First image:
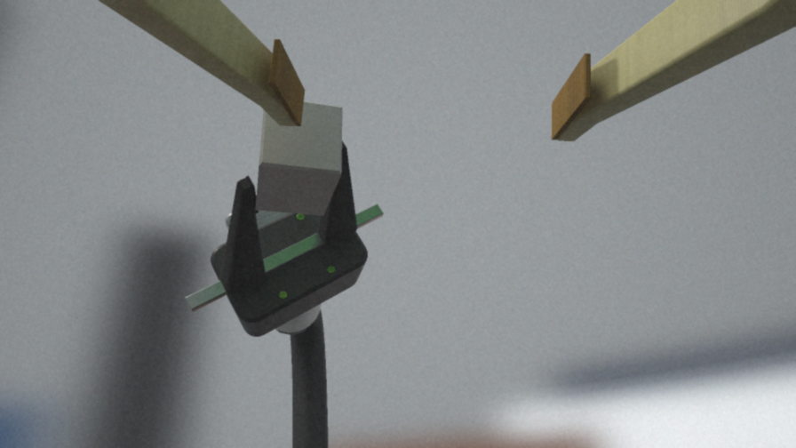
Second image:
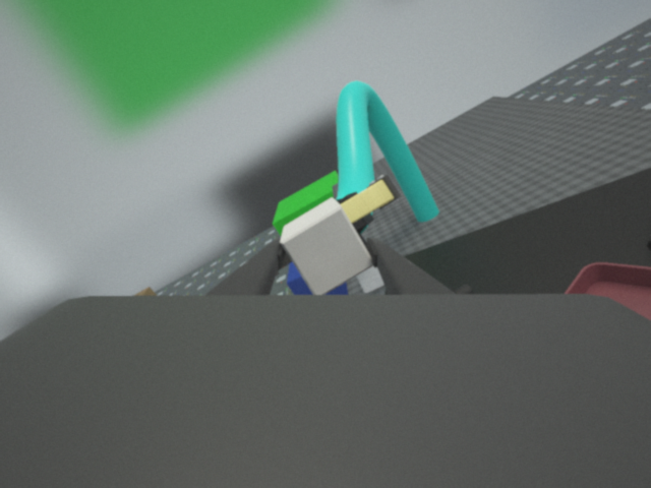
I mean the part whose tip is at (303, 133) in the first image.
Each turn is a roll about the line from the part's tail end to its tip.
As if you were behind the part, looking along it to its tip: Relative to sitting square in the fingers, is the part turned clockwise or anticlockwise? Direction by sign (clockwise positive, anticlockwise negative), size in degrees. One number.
-31
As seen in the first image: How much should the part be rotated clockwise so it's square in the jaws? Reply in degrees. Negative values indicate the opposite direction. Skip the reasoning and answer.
-31
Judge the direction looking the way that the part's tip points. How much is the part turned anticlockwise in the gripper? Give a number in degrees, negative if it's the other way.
31
